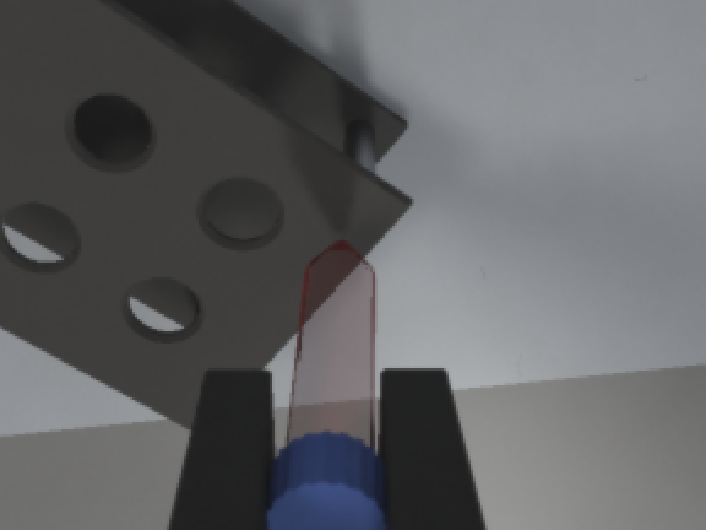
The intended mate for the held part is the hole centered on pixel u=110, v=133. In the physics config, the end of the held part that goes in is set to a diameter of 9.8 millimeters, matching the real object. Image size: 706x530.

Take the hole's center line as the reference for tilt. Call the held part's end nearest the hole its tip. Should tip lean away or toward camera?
toward

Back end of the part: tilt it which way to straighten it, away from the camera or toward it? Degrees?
Away from the camera, 2°

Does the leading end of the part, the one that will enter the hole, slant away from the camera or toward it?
away

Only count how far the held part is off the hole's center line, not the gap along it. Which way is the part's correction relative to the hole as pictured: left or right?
Left

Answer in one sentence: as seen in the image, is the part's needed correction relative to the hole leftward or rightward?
Its needed correction is leftward.

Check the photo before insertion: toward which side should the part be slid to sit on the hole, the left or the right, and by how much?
The left, 34.4 mm

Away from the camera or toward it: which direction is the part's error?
Away from the camera.

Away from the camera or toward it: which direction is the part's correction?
Toward the camera.

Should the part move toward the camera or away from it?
toward
